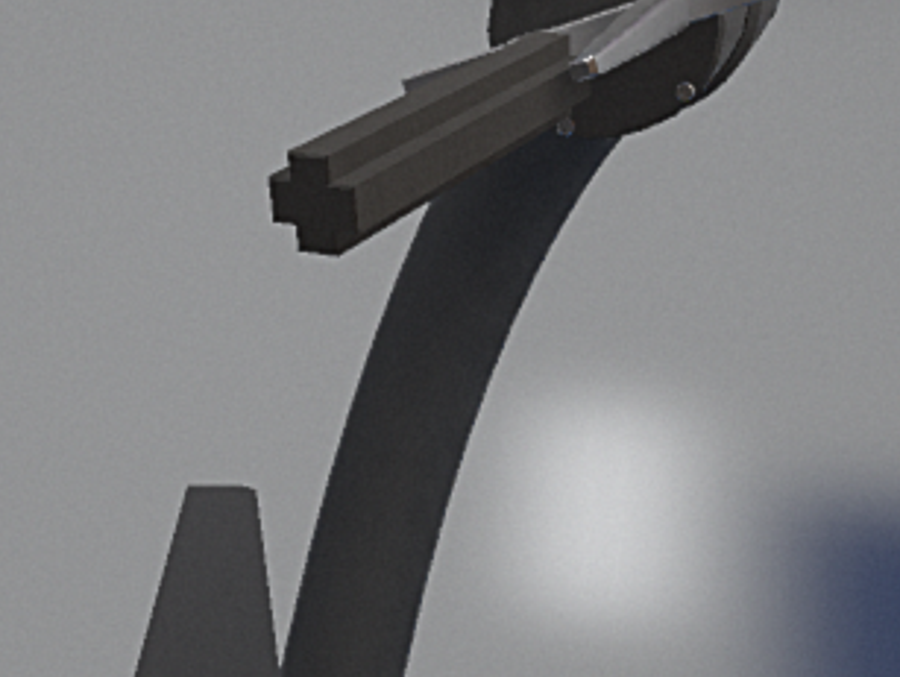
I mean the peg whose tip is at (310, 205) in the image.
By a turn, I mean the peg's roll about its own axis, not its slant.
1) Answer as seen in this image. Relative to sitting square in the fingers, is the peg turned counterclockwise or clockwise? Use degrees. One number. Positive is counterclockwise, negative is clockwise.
-17
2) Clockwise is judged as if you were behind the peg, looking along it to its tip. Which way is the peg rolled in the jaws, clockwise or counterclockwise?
Counterclockwise
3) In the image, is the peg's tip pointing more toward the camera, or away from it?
Toward
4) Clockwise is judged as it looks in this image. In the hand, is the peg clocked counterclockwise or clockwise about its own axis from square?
Clockwise
